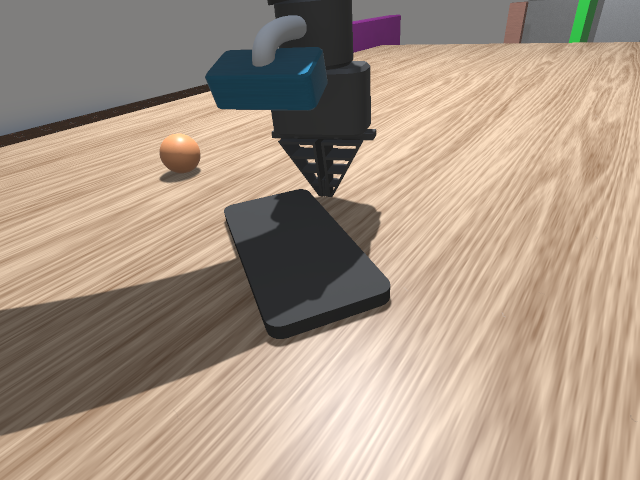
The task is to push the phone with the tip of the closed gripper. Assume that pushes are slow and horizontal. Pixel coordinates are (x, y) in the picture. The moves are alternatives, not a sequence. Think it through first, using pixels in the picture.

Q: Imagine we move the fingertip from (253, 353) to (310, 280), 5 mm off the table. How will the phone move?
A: Center of mass: (292, 245)
Looking along the push, its line passes 32 mm right of the center of mass.
Pushing on the right turns it counterclockwise.
Answer: It slides, and turns counterclockwise by about 15° (seen from above).

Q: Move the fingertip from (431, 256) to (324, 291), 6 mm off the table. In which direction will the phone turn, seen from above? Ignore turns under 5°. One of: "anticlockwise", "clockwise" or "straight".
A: Center of mass: (292, 245)
Looking along the push, its line passes 60 mm left of the center of mass.
Pushing on the left turns it clockwise.
Answer: clockwise

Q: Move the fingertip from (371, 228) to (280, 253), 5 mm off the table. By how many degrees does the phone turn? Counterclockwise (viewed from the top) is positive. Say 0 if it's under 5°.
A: Center of mass: (292, 245)
Looking along the push, its line passes 7 mm left of the center of mass.
Pushing on the left turns it clockwise.
Answer: -19

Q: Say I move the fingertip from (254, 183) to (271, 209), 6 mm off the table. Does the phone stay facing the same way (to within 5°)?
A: Center of mass: (292, 245)
The line of the push goes through the center of mass.
That leaves almost no lever to turn it.
Answer: Yes

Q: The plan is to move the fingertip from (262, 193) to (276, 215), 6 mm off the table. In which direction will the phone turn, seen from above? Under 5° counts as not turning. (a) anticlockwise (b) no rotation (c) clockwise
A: Center of mass: (292, 245)
Looking along the push, its line passes 1 mm left of the center of mass.
That leaves almost no lever to turn it.
Answer: b

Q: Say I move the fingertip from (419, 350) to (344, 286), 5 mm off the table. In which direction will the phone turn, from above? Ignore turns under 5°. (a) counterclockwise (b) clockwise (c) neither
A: Center of mass: (292, 245)
Looking along the push, its line passes 1 mm right of the center of mass.
That leaves almost no lever to turn it.
Answer: c

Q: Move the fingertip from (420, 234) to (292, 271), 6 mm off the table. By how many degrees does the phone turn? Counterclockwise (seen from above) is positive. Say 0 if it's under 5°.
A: Center of mass: (292, 245)
Looking along the push, its line passes 32 mm left of the center of mass.
Pushing on the left turns it clockwise.
Answer: -32

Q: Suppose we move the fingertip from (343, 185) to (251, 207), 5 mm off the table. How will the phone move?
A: Center of mass: (292, 245)
Looking along the push, its line passes 76 mm right of the center of mass.
Pushing on the right turns it counterclockwise.
Answer: It slides, and turns counterclockwise by about 30° (seen from above).
